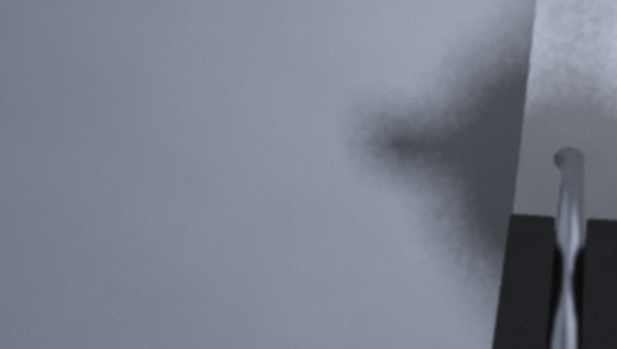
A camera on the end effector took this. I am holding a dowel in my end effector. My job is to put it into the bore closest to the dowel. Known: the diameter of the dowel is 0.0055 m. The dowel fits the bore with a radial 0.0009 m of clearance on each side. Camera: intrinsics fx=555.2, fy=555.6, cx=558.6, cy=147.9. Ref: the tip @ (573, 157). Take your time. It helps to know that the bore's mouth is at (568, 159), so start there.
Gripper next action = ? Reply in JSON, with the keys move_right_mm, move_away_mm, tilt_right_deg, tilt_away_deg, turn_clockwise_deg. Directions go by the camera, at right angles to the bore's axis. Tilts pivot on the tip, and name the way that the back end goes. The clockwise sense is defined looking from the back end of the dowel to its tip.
{"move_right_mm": -1.2, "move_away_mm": 1.6, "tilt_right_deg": 0, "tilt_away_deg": 1, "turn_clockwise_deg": 0}
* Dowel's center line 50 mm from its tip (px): (565, 312)
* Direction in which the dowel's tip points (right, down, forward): [0.05, -0.49, 0.87]
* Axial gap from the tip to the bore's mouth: 1.6 mm
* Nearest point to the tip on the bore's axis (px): (568, 163)
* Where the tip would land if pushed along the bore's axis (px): (573, 154)
